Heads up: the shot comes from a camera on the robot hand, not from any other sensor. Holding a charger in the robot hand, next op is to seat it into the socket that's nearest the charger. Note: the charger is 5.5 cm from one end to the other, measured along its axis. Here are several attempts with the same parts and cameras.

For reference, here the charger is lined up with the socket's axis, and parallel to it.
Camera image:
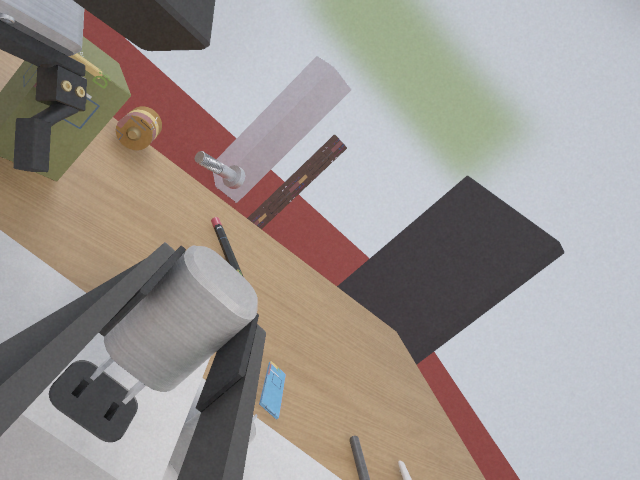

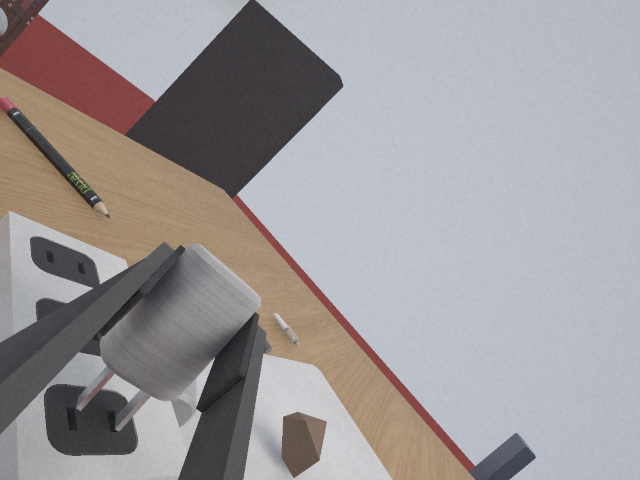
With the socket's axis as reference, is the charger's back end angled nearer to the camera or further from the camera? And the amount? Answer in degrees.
14 degrees further
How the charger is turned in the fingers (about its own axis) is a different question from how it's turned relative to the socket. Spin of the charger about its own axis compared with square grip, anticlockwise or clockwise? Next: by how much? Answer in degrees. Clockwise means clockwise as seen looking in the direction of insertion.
11 degrees anticlockwise
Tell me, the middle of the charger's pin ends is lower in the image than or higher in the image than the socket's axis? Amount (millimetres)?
0.0 mm
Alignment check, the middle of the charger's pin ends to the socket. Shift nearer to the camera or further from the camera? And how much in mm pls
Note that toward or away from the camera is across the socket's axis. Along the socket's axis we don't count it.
0.0 mm
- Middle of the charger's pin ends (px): [98, 414]

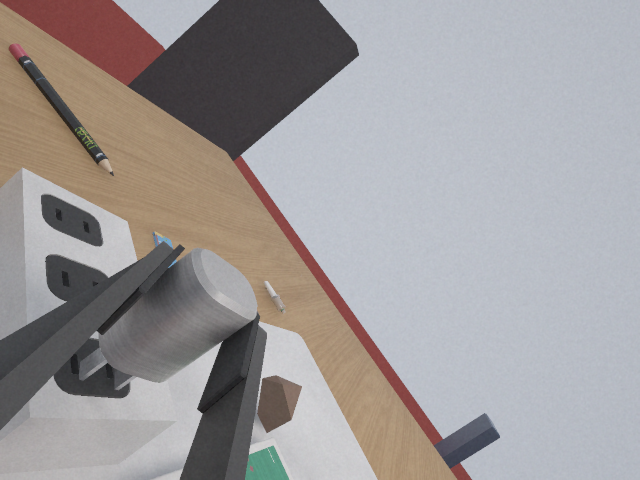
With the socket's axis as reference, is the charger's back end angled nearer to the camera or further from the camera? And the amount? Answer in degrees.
1 degree nearer
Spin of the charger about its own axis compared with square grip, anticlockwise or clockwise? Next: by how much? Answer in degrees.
31 degrees anticlockwise
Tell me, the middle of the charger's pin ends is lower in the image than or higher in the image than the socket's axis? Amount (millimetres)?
4.0 mm lower
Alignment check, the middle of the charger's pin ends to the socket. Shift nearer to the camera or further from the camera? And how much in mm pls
2.8 mm further
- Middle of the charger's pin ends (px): [98, 376]

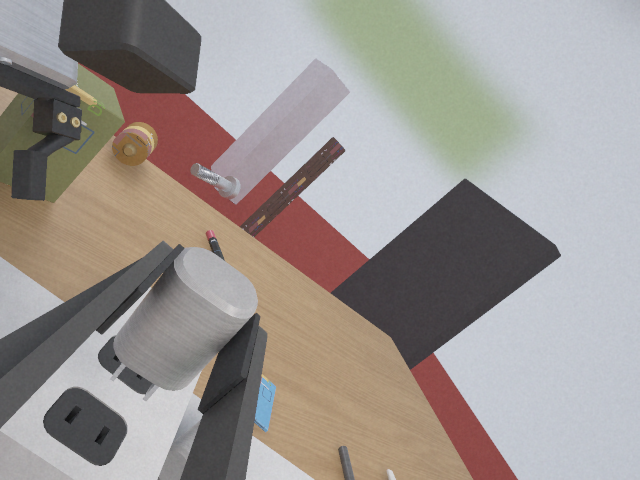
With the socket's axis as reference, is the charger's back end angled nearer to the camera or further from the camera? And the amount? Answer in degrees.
8 degrees nearer
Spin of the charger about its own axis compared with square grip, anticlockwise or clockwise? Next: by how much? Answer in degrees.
0 degrees
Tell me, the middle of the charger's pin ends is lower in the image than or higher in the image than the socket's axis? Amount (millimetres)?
0.0 mm
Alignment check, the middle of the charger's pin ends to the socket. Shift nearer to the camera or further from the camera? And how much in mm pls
0.3 mm nearer
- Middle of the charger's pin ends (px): [132, 384]

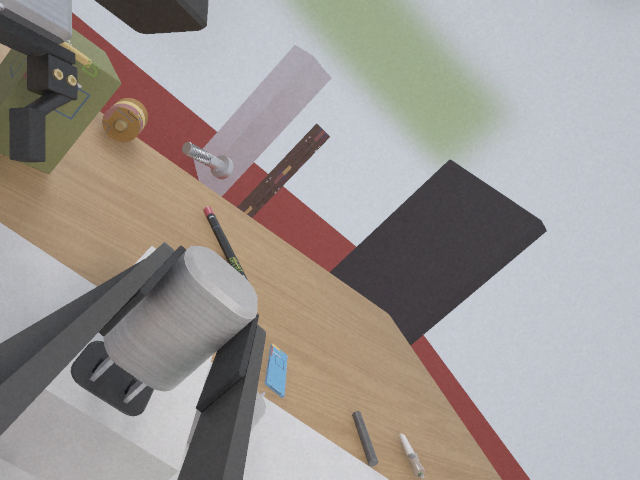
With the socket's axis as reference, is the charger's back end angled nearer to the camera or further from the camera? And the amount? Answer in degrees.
1 degree nearer
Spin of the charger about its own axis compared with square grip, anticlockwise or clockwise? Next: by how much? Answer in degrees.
4 degrees anticlockwise
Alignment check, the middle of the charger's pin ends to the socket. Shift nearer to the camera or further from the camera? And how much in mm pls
5.2 mm further
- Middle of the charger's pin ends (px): [111, 385]
